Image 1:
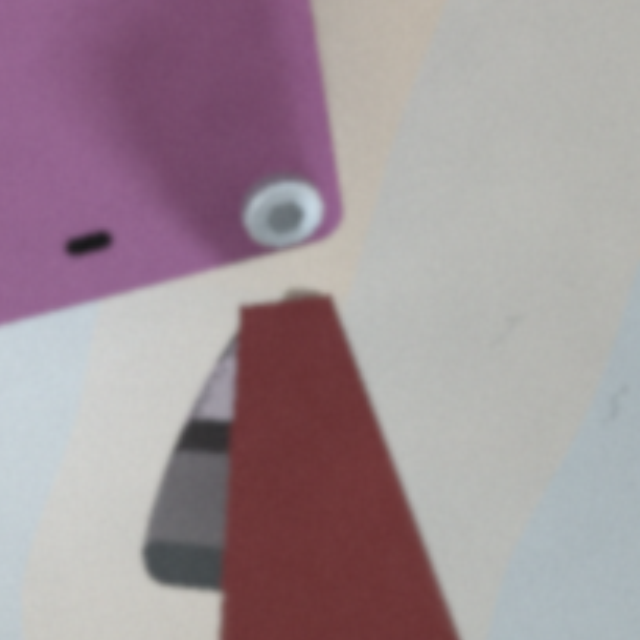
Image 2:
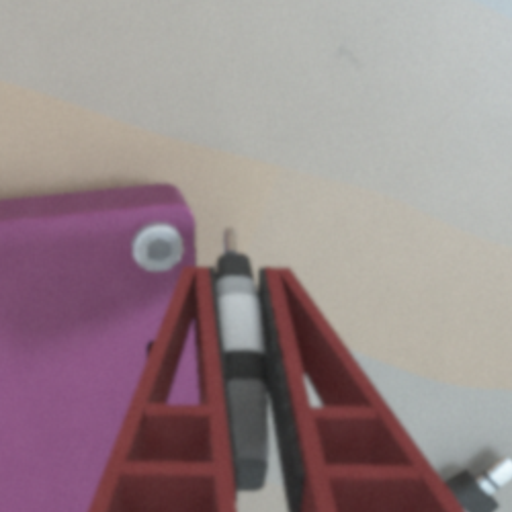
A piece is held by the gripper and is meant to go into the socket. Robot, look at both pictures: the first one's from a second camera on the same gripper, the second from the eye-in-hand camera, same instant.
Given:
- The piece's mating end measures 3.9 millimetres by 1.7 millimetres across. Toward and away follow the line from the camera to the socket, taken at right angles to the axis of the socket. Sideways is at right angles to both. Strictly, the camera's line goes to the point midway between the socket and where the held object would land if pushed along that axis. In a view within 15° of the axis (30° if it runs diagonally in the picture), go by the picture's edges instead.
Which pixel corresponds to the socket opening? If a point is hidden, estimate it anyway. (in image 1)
[88, 243]
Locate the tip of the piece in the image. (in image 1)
[304, 296]
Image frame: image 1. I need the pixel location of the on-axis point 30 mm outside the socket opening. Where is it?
[148, 497]
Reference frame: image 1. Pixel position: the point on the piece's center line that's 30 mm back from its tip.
[213, 518]
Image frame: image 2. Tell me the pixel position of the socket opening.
[154, 353]
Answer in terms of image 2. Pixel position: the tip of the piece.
[229, 236]
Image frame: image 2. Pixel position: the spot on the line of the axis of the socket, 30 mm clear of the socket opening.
[195, 482]
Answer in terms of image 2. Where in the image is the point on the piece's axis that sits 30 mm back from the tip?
[244, 433]
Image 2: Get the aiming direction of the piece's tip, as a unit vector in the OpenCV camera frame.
[0.02, -0.71, 0.71]
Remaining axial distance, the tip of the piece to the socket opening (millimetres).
1.2 mm
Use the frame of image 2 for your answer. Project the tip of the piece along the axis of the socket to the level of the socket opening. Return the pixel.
[227, 232]
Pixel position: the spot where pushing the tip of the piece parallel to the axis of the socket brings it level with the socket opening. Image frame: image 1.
[301, 288]
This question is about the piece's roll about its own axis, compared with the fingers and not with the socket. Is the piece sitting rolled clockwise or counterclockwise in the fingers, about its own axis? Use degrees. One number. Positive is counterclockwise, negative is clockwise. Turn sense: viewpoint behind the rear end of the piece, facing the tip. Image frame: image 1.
0
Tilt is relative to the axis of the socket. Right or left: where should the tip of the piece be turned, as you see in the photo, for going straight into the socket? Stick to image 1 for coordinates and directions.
left
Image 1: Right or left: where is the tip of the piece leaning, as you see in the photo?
right
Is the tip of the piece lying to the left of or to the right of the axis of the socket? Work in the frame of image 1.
right
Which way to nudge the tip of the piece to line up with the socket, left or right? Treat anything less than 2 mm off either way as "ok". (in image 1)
left
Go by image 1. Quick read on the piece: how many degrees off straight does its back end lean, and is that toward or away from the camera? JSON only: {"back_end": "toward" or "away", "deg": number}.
{"back_end": "toward", "deg": 12}
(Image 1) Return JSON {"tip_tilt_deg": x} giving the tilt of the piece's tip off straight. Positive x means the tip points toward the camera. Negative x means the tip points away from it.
{"tip_tilt_deg": -12}
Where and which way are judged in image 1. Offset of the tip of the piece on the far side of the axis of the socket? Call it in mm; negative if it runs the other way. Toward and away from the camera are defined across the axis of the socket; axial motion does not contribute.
12.2
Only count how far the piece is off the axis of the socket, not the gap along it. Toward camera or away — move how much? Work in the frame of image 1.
12.2 mm toward the camera.
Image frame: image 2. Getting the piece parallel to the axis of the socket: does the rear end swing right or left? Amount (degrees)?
right, 17 deg
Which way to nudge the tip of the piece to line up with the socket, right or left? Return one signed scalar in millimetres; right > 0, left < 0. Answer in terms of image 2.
-16.0
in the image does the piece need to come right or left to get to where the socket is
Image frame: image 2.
left
